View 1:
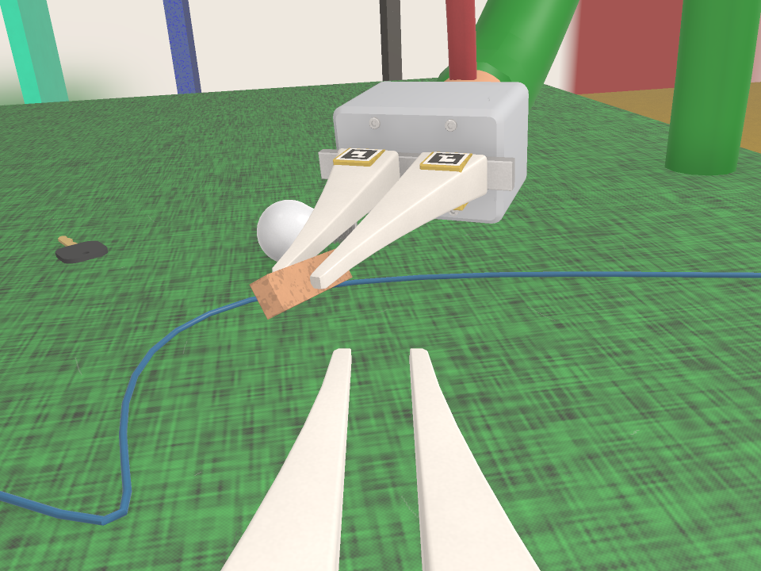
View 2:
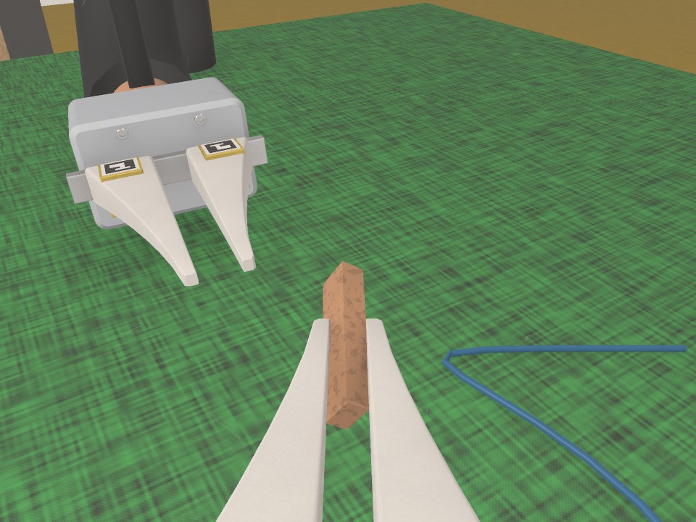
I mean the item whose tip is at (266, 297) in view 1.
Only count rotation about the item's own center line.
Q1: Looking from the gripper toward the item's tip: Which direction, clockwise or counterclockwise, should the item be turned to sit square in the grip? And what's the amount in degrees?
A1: counterclockwise, 31°
